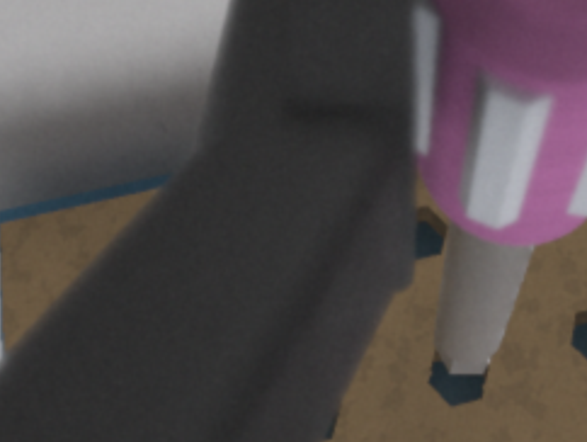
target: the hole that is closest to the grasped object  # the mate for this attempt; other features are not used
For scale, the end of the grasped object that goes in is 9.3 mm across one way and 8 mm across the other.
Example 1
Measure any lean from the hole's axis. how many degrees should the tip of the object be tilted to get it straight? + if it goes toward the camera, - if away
+7.5°
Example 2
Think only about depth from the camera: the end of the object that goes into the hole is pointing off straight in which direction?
Away from the camera
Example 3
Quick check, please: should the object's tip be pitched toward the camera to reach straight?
Yes
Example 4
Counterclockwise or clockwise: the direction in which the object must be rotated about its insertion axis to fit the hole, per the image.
counterclockwise
